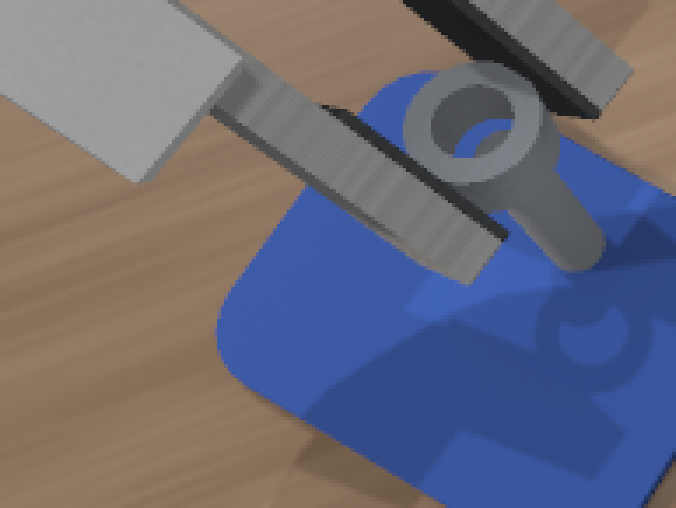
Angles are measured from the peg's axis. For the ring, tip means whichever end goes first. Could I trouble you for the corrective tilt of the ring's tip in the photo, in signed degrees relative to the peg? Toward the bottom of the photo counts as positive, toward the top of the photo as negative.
-7°
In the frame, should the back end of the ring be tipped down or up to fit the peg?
down
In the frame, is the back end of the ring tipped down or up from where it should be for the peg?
up
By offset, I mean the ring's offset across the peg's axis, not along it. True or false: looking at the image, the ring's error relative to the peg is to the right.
True
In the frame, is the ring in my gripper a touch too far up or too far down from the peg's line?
down
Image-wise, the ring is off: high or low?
Low
